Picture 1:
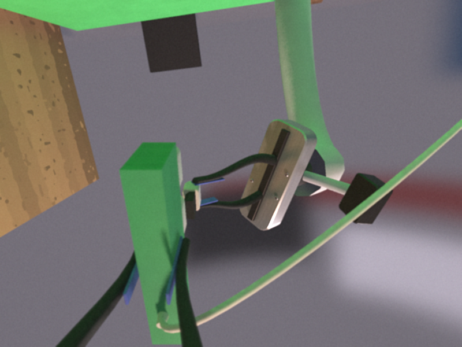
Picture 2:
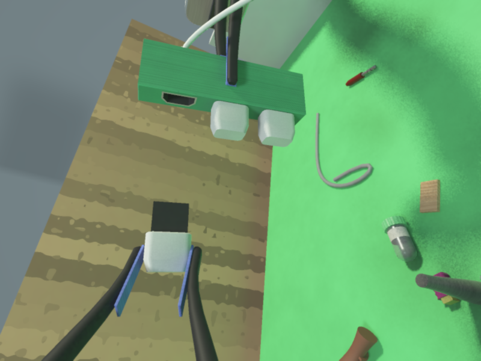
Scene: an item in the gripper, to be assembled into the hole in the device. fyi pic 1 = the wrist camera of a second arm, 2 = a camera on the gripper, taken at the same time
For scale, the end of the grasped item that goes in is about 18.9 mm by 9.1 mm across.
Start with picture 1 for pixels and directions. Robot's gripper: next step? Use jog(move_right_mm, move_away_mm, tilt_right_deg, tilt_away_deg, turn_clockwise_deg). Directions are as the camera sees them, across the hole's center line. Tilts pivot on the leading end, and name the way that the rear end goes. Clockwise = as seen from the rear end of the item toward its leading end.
jog(0.0, 0.1, 0, 0, 0)
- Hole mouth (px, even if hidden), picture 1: (174, 268)
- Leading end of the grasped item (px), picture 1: (188, 210)
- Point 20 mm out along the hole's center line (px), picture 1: (179, 247)
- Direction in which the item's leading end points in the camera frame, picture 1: [0.00, 0.44, -0.90]
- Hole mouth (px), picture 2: (178, 99)
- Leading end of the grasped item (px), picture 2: (170, 204)
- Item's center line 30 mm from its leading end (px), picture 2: (166, 260)
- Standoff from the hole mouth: 68 mm
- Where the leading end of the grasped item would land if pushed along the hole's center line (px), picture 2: (178, 99)
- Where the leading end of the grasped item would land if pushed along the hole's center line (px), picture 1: (174, 268)
